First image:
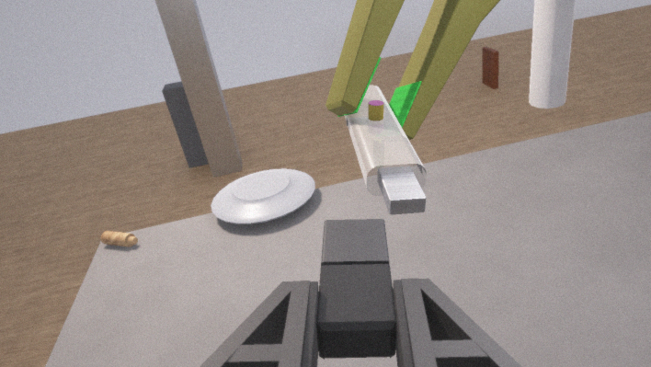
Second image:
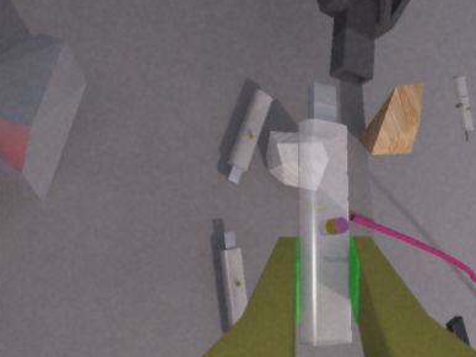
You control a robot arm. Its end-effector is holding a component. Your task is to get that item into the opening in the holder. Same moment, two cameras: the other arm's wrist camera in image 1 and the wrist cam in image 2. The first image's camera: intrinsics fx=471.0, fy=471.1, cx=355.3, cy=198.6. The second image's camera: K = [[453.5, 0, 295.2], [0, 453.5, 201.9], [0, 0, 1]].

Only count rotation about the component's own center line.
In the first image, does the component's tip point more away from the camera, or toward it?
toward
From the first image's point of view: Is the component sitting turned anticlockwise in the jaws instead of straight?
yes
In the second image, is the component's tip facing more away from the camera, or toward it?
away
